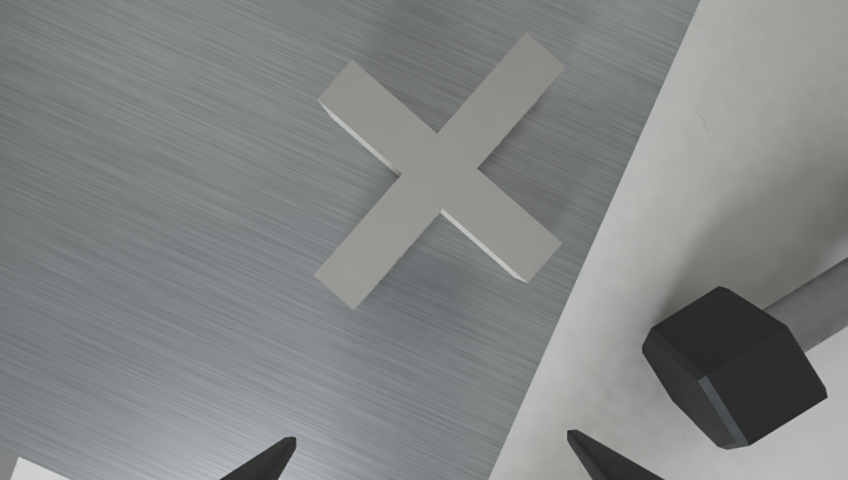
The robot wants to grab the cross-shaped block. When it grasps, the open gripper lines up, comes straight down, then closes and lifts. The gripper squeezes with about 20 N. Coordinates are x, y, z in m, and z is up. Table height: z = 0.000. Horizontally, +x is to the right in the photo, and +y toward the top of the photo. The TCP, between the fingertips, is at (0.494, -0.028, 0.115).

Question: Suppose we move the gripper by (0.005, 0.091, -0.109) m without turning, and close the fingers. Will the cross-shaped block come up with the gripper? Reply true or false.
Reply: true
